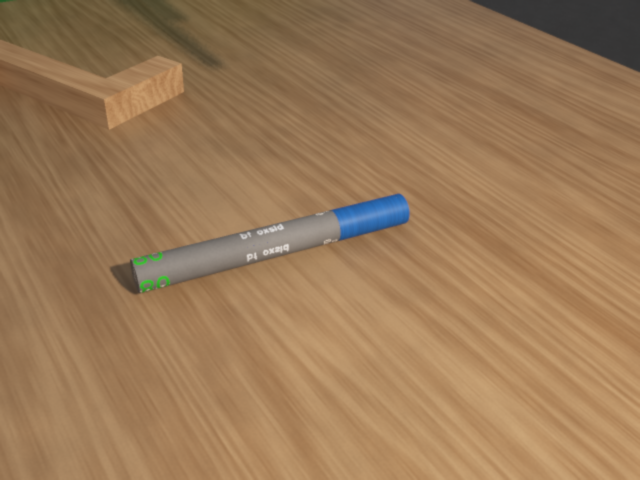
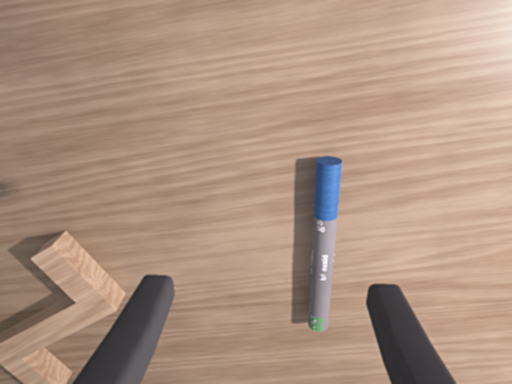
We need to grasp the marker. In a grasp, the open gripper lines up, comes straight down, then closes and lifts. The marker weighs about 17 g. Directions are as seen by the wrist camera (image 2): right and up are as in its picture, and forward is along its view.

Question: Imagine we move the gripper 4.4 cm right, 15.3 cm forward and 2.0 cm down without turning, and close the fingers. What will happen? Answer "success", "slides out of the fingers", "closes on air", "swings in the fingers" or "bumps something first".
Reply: slides out of the fingers

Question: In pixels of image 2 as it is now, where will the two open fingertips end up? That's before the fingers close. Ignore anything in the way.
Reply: (280, 262) and (366, 265)

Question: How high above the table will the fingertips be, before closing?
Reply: 1.4 cm
